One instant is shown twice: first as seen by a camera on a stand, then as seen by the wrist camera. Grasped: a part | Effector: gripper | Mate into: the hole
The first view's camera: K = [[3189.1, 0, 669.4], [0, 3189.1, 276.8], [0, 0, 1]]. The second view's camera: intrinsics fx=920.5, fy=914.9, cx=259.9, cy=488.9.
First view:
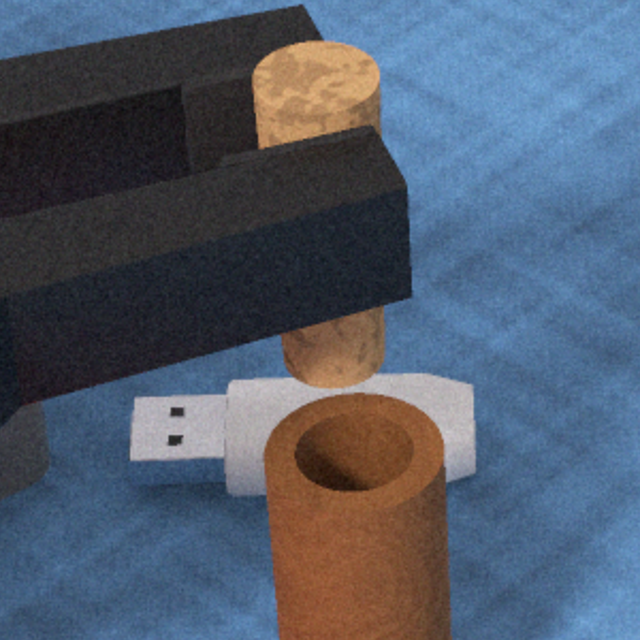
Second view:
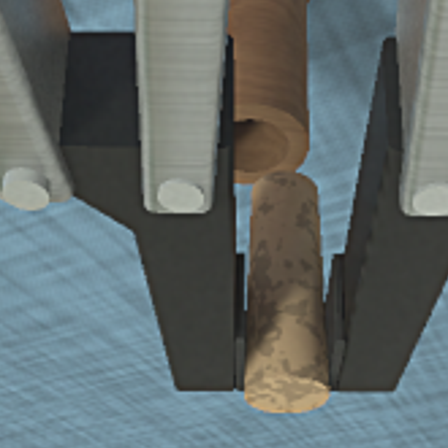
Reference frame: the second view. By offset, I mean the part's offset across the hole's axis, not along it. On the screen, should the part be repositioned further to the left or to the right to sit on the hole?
It should be repositioned further to the left.

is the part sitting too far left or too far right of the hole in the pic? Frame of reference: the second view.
too far right

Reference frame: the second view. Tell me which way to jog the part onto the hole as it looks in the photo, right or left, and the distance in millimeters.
Left, 5.5 millimeters
